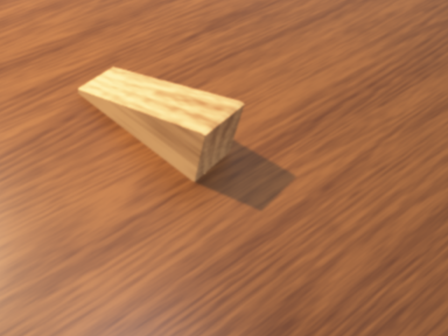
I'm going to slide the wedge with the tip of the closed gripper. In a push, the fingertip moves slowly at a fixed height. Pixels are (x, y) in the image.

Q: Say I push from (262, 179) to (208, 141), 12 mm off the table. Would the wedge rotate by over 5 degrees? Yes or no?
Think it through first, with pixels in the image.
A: In the image, it goes mostly left.
The center of mass is at (167, 117).
The push's line passes through the center of mass.
Pushing left, through the center of mass, slides it with almost no turn.
Answer: No
